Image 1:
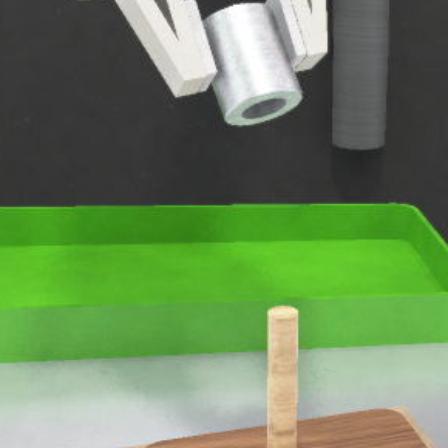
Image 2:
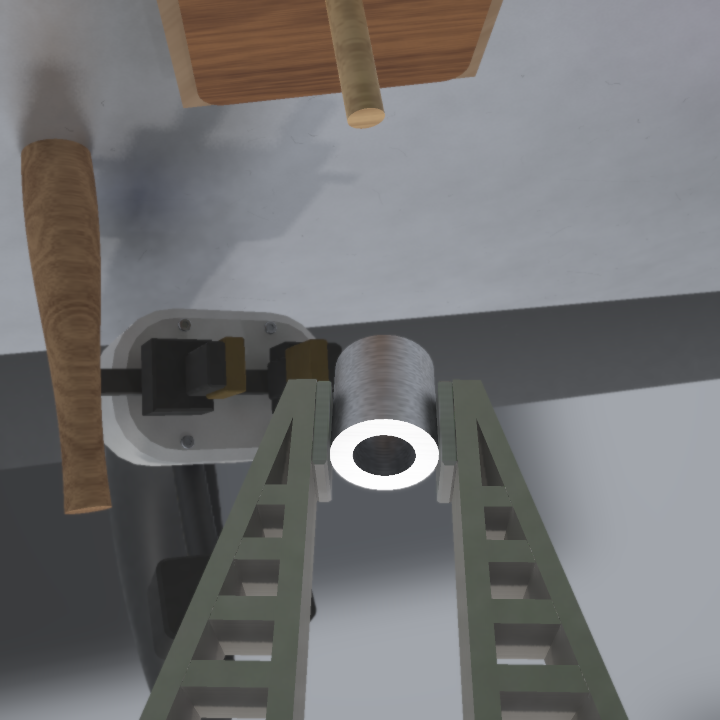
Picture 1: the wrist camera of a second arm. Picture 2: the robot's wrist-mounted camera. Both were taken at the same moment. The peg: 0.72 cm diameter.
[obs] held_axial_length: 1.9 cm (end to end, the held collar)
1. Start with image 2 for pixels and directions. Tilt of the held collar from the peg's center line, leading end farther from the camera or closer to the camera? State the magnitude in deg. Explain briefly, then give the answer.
If it were straight, the held collar would be seen about 78° from end-on
It's seen about 44° from end-on
Its tail end leans 78 - 44 = 34° closer to the camera, so its leading end points farther from the camera
Answer: farther, 34°
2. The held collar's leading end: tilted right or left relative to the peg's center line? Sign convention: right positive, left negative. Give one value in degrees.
7
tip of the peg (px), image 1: (283, 312)
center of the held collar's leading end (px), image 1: (264, 108)
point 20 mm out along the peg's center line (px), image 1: (283, 231)
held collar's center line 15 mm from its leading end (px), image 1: (241, 43)
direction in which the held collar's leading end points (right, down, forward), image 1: [0.34, 0.94, -0.08]
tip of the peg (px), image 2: (366, 118)
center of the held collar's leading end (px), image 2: (384, 370)
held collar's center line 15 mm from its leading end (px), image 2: (384, 434)
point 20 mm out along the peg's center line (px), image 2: (384, 216)
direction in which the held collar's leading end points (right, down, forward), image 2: [0.02, -0.69, 0.73]
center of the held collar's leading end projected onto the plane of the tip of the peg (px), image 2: (340, 126)
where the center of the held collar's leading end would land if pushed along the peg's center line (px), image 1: (264, 317)
